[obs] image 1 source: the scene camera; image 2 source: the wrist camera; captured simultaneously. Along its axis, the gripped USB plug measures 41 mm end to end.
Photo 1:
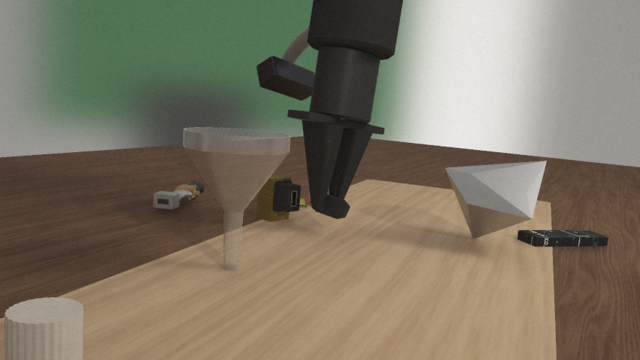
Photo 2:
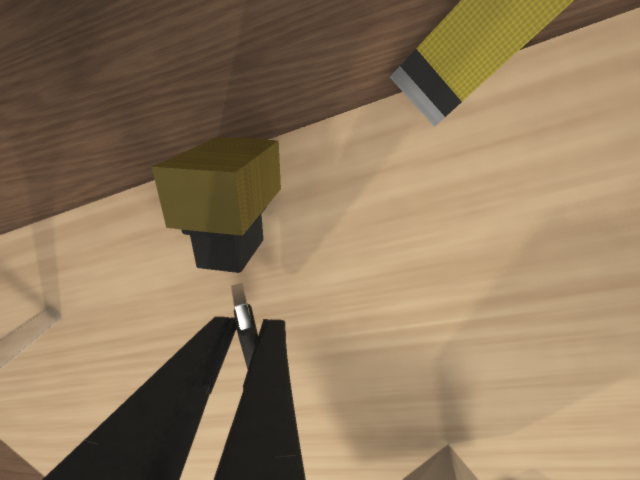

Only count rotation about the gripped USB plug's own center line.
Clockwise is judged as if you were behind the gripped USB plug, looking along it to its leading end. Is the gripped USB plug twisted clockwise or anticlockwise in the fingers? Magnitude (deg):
22.4 degrees clockwise

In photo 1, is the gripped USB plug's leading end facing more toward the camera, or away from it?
away
